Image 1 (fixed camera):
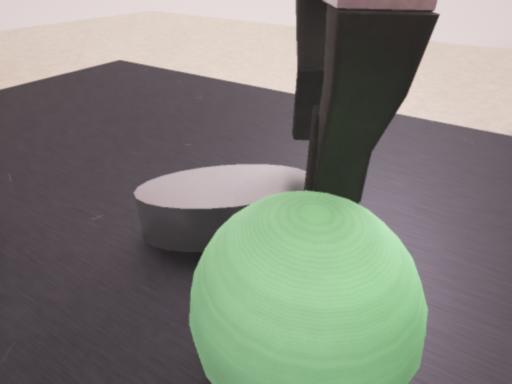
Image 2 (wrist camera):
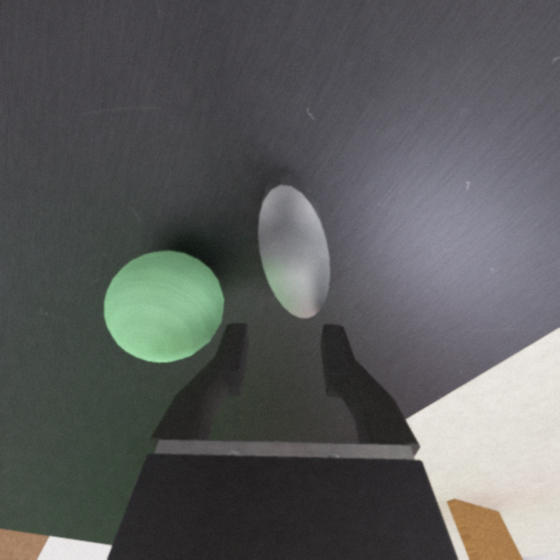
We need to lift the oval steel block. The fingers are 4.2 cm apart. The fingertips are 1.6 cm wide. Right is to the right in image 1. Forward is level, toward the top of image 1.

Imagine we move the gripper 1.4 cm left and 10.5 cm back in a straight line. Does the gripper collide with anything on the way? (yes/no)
yes
